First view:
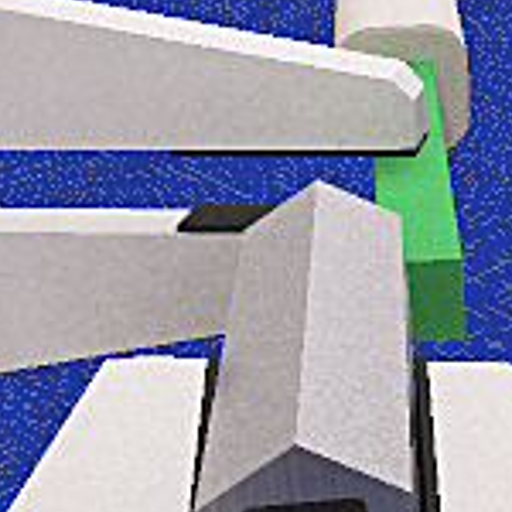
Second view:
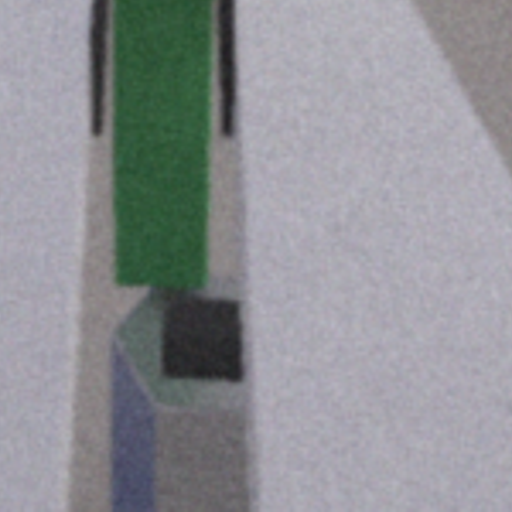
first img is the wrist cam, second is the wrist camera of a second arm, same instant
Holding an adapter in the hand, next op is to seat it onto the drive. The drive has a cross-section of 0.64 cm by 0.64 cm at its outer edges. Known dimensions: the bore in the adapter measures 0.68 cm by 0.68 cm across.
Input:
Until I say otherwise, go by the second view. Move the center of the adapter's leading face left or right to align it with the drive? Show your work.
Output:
Leading end at (211, 338), drive at (160, 250)
Gap along the axis ≈ 0.6 mm
Pushed straight on, it lands at (211, 332)
Its miss has a component of 52.1 px right
Scale that way ≈ 14.79 px/mm
Offset = 52.1 / 14.79 = 3.5 mm
Answer: left
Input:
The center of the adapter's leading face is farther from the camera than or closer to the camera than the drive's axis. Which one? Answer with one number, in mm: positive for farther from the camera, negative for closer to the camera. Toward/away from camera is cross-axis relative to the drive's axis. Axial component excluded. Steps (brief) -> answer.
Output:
The second view: leading end at (211, 338), drive at (160, 250)
The first view: leading end at (327, 265), drive at (422, 301)
Let g be the gap along the axis, d the offset away from the second view's camera, and s the offset to the right in the second view
s ≈ 3.5 mm
In the second view it looks 5.5 mm out along the axis: 0.67 g - 0.74 d + 0.01 s = 5.5
In the first view it looks -6.7 mm across the axis (right is positive): 1.0 d + 0.03 s = -6.7
Solving: g = 0.6 mm, d = -6.8 mm
Answer: -6.8
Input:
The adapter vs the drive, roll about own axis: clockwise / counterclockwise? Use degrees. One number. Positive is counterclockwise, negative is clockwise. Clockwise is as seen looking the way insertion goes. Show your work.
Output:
Across its leading end, its midline runs from (117, 333) to (306, 344)
Matched to the drive, that would run from (116, 337) to (306, 339)
So it's rolled about 3° counterclockwise
Answer: 3
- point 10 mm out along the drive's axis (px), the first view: (426, 349)
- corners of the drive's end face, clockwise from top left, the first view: (377, 263), (463, 258), (466, 339), (381, 343)
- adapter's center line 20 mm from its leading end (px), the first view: (321, 363)
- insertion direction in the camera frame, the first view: [0.01, -0.26, 0.96]
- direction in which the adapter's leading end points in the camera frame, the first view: [0.02, -0.26, 0.96]
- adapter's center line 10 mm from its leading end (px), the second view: (208, 439)
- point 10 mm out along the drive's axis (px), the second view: (160, 349)
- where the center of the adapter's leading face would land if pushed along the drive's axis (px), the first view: (327, 262)
